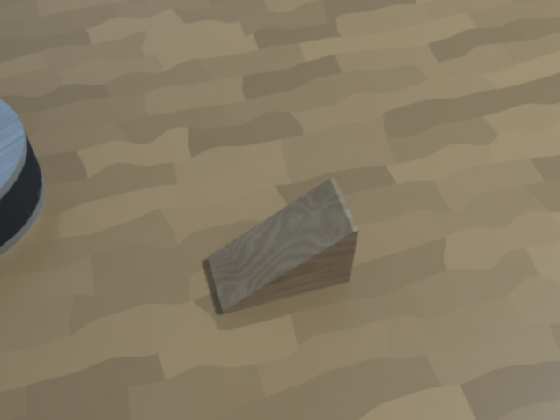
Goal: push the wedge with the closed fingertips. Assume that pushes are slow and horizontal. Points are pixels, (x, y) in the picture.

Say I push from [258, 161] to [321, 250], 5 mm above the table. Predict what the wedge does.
It slides, and turns clockwise by about 40° (seen from above).
